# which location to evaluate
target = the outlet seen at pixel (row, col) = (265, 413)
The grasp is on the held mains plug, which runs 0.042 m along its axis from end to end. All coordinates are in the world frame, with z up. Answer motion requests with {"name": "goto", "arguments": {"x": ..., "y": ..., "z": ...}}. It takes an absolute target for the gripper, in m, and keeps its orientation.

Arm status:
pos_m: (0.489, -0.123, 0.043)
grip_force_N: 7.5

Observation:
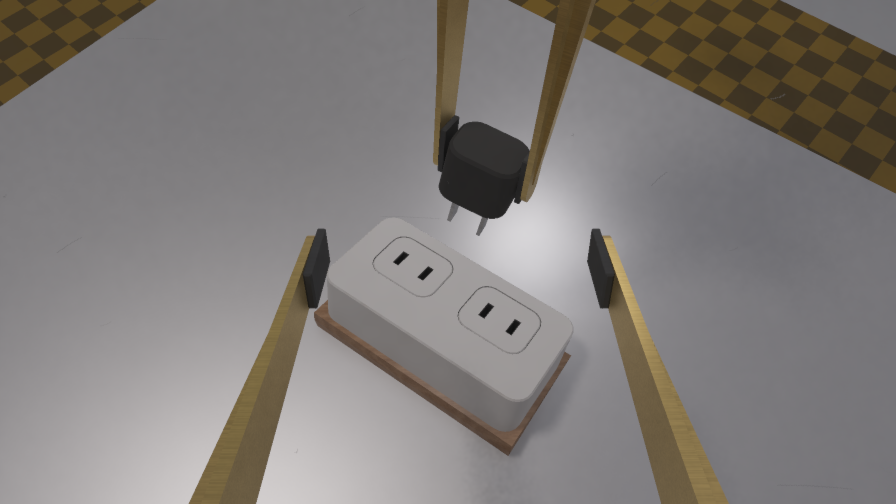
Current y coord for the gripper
-0.123
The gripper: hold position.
{"name": "goto", "arguments": {"x": 0.489, "y": -0.123, "z": 0.043}}
